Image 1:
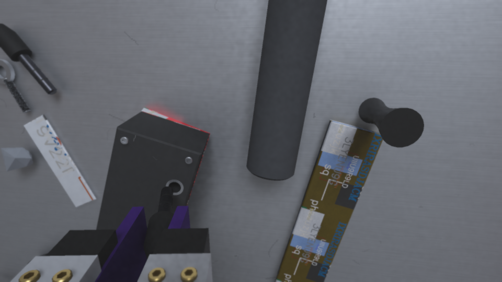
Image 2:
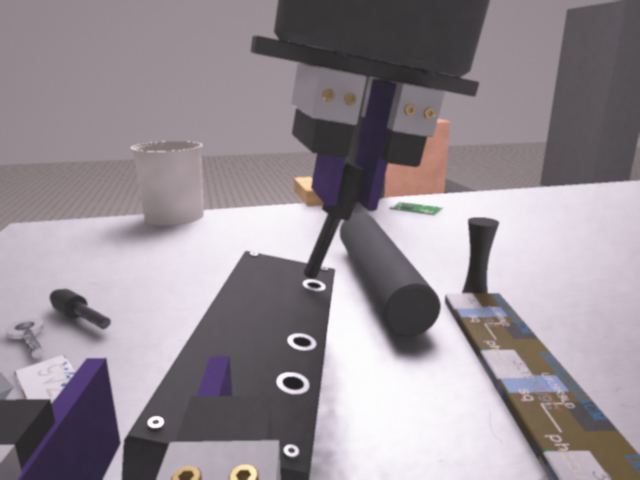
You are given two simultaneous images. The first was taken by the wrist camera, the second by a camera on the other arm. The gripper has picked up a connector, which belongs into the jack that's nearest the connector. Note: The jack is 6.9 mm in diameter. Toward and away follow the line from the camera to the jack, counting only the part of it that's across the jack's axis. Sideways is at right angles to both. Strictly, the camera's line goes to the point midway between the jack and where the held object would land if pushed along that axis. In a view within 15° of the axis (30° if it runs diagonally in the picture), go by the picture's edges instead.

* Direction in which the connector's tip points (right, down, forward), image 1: [-0.23, -0.31, 0.92]
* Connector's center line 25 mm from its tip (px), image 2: (331, 224)
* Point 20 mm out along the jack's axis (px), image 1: (164, 207)
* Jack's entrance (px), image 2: (314, 285)
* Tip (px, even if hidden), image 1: (167, 190)
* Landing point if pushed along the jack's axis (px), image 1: (169, 187)
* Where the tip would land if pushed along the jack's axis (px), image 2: (307, 284)
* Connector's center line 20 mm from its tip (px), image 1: (164, 211)
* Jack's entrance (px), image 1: (174, 187)
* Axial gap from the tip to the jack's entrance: 4 mm

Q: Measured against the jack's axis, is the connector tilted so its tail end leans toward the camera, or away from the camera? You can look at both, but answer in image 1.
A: Toward
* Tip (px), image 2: (309, 276)
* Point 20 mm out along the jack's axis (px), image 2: (322, 243)

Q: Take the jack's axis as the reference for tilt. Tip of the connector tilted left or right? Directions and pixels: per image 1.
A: Left

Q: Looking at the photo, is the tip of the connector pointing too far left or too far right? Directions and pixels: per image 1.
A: It's pointing too far left.
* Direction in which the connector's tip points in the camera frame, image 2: [-0.37, 0.89, 0.26]
